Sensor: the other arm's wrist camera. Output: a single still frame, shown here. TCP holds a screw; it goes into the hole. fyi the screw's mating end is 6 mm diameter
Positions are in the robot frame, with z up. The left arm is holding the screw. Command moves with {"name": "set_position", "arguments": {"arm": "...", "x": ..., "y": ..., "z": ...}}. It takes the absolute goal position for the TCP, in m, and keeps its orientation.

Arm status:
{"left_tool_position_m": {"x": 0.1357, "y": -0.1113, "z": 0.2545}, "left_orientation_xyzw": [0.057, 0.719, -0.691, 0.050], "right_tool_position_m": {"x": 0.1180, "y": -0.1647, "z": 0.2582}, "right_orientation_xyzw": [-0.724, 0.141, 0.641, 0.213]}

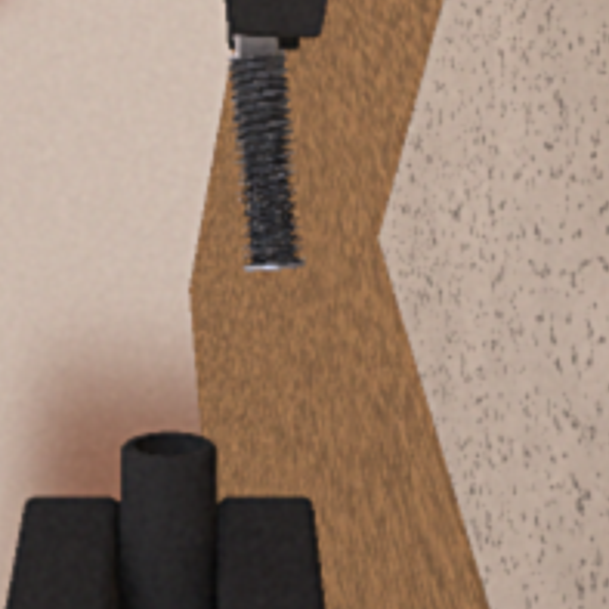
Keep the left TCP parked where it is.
{"name": "set_position", "arguments": {"arm": "left", "x": 0.1357, "y": -0.1113, "z": 0.2545}}
